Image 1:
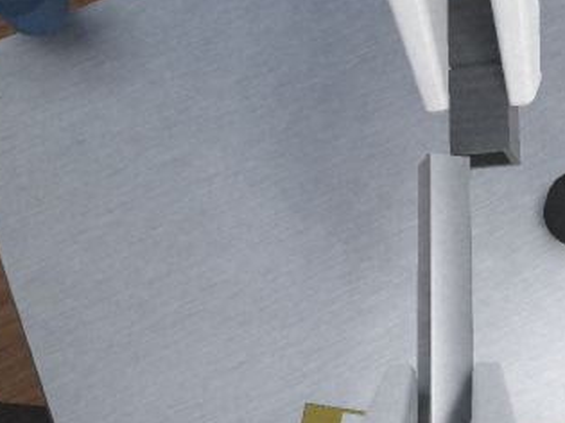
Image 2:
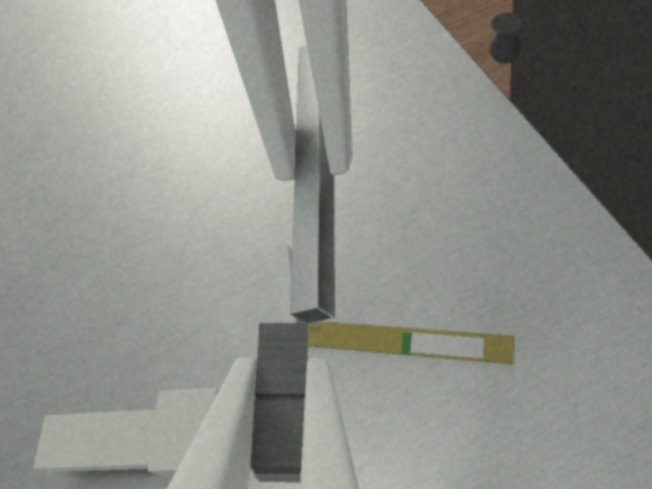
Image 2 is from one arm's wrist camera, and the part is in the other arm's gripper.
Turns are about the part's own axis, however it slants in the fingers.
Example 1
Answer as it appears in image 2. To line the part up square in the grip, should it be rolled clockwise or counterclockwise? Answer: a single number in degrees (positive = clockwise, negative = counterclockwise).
+21

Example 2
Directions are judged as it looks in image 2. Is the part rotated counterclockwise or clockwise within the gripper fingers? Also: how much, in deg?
counterclockwise, 21 deg

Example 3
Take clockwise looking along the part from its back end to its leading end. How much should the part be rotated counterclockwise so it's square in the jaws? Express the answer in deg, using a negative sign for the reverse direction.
+21
